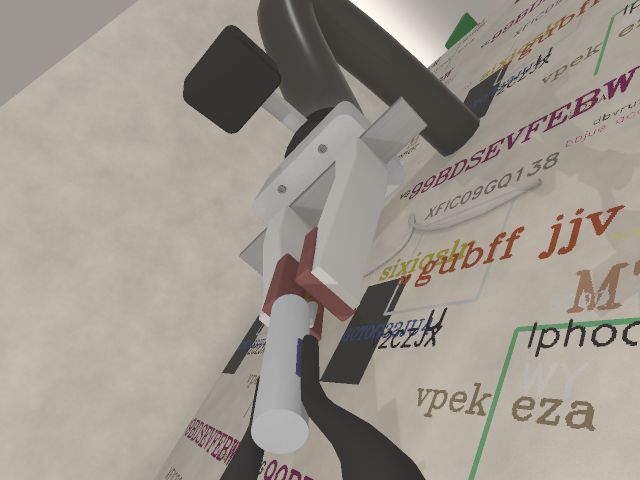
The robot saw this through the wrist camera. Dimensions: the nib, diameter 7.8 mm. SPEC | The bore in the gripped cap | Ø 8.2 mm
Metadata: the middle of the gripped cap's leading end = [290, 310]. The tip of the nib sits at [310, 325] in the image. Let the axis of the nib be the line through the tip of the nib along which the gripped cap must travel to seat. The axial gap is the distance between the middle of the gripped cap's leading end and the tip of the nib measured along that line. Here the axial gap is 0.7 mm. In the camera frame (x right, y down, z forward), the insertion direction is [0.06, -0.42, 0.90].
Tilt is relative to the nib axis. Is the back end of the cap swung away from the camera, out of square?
No
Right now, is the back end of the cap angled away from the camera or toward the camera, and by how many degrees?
Toward the camera, 5 degrees
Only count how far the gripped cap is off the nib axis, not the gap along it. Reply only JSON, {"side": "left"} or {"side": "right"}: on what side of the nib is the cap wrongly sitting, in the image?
{"side": "left"}
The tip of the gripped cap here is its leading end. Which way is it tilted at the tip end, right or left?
left
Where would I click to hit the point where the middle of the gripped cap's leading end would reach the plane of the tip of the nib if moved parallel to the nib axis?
[291, 309]
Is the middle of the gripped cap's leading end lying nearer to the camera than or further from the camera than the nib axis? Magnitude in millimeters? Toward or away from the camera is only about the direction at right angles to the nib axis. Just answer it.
Nearer, 4.8 mm
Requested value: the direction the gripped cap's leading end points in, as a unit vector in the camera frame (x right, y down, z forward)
[-0.02, -0.36, 0.93]
